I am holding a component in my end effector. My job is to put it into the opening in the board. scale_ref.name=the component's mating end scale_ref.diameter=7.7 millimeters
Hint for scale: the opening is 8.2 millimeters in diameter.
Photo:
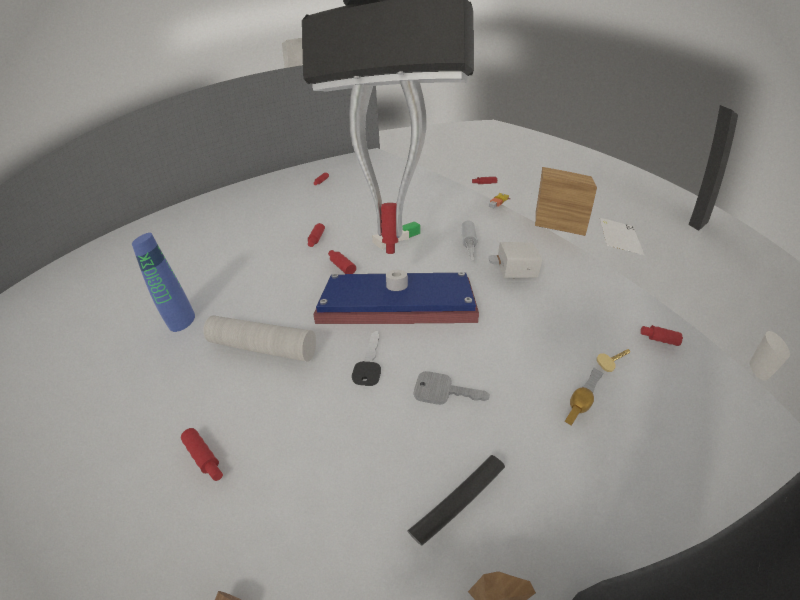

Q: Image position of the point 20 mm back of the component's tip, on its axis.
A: (390, 230)
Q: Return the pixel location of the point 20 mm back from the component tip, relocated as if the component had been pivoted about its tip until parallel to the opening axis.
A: (389, 230)
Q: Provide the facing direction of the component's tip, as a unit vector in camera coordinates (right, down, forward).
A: [0.01, 0.85, 0.52]
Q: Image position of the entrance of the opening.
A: (396, 274)
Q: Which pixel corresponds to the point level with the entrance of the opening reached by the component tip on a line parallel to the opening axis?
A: (391, 271)
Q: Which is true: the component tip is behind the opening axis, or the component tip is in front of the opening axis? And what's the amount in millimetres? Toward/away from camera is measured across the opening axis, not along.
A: 5.3 mm behind
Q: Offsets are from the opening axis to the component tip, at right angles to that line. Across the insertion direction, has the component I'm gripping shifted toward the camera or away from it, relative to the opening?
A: It has shifted away from the camera.
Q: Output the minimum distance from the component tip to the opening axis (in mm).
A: 6.7
